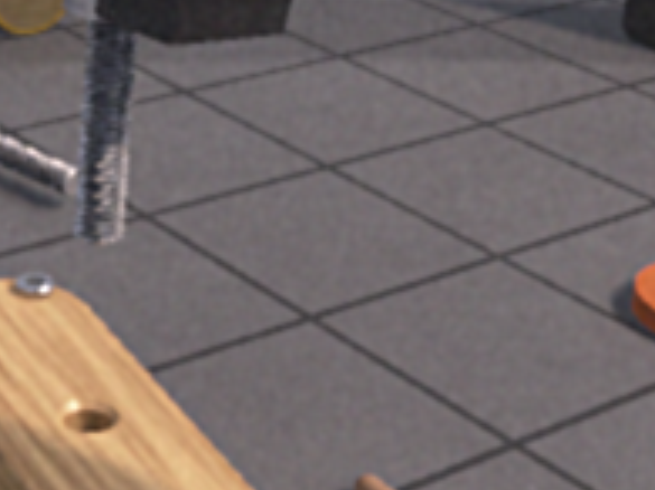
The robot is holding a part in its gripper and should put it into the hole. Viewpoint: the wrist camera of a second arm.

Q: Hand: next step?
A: It's lined up and straight, so slide it straight in.
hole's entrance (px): (87,416)
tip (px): (98,234)
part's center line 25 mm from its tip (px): (111,35)
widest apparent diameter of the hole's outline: 50 px
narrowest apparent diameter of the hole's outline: 26 px
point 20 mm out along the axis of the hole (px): (96,275)
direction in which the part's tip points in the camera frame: [-0.06, 0.88, 0.47]
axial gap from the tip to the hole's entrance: 25.5 mm
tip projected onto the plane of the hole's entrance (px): (87,415)
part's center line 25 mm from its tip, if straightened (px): (110,35)
